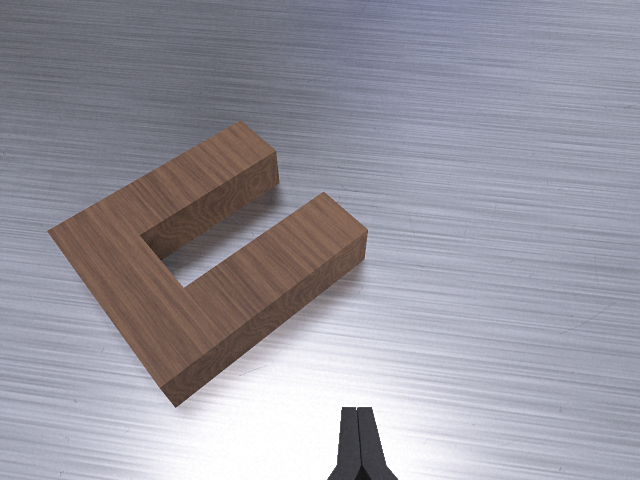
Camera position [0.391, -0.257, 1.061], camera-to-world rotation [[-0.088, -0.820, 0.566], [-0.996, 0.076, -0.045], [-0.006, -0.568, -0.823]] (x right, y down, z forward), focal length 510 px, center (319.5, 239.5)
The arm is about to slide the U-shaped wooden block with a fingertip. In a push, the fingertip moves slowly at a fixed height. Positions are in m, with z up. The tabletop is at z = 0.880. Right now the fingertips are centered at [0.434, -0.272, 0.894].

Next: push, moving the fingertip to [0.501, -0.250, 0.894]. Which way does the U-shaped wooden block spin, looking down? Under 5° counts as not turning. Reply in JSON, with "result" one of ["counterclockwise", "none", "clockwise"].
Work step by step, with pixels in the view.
The push goes from [356, 426] to [278, 253].
In the view, it goes mostly up.
The center of mass is at [202, 252]. Projected to the push's height, it's at [200, 247].
The push's line passes right of the center of mass.
Pushing up, right of the center of mass, turns it counterclockwise.
Answer: {"result": "counterclockwise"}
